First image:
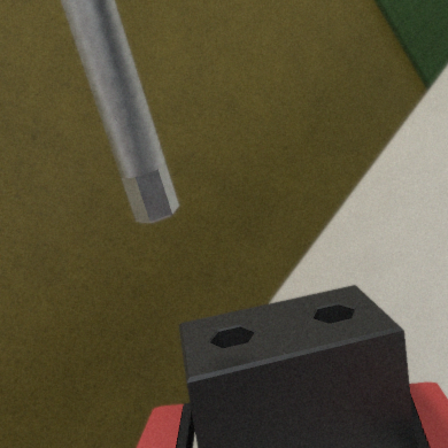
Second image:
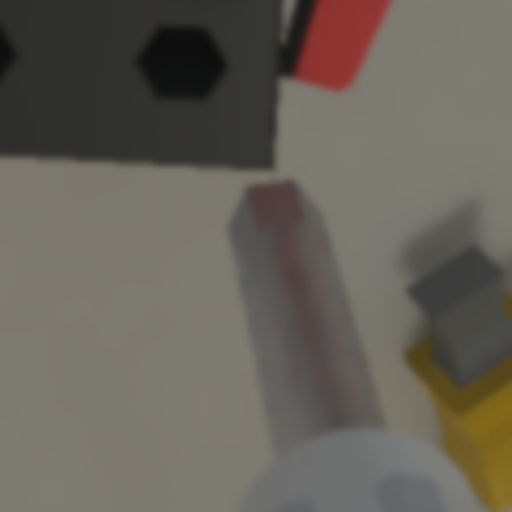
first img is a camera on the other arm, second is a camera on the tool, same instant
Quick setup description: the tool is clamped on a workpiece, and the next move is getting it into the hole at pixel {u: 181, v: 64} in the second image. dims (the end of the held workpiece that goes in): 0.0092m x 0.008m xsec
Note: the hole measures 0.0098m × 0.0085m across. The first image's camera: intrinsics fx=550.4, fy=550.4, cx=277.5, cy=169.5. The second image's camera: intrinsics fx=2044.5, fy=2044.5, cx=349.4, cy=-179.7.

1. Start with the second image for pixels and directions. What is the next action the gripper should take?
Swing the workpiece's tail end 8° left and 4° away from the camera, pivoting on its tip. Roll it 8° clockwise, as seen from its tail end. Shift the workpiece 1.1 cm left and 0.2 cm towards the camera. Then push it straight in.
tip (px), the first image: (158, 215)
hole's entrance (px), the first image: (232, 335)
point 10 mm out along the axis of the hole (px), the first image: (225, 291)
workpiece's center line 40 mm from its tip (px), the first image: (94, 19)
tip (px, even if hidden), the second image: (273, 217)
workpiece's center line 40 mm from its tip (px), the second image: (332, 449)
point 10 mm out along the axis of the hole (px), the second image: (175, 105)
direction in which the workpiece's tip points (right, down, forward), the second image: [-0.15, -0.27, 0.95]
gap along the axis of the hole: 2.8 cm
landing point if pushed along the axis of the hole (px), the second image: (280, 88)
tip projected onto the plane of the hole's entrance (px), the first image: (180, 342)

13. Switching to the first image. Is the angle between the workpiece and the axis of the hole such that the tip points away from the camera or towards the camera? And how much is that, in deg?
away, 3°
